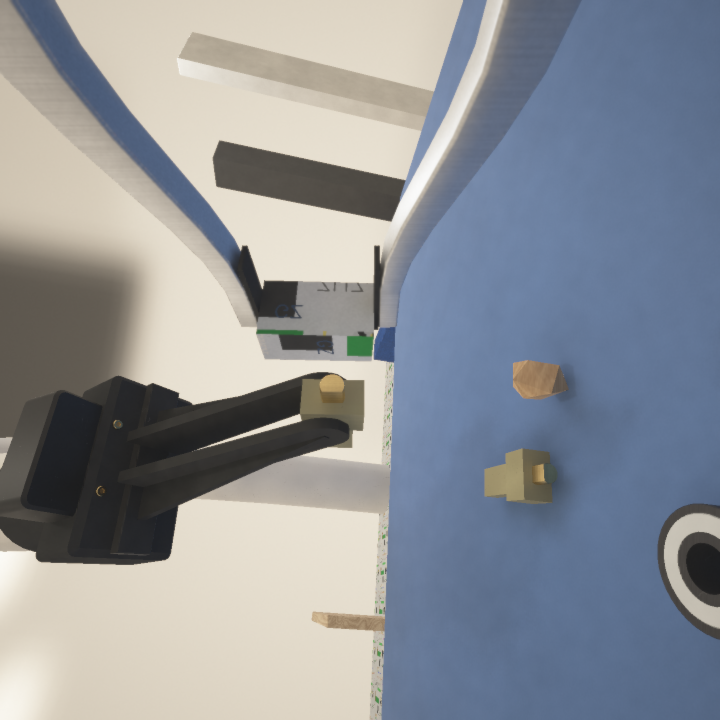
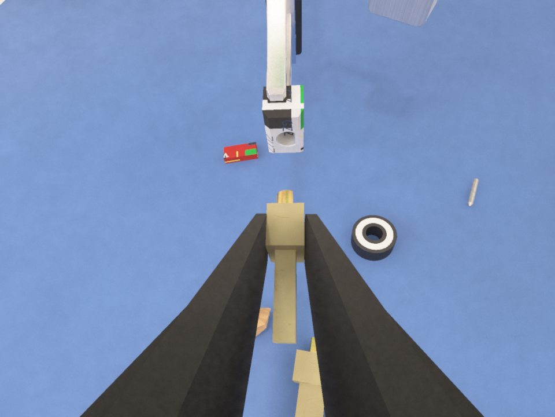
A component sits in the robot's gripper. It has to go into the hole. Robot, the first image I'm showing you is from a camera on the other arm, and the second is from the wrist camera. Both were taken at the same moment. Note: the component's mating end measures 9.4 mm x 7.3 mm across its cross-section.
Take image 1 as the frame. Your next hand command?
It's lined up and straight, so slide it straight in.
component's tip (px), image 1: (332, 385)
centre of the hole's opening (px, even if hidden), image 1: (327, 342)
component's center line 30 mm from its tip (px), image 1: (334, 416)
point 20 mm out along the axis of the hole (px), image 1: (330, 373)
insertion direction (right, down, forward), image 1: [0.04, -0.49, -0.87]
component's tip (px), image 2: (286, 194)
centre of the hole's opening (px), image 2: (287, 139)
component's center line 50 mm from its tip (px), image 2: (285, 311)
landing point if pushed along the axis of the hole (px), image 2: (287, 139)
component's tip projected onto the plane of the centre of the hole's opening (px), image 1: (328, 342)
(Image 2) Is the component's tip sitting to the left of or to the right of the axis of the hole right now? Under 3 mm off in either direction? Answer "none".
none
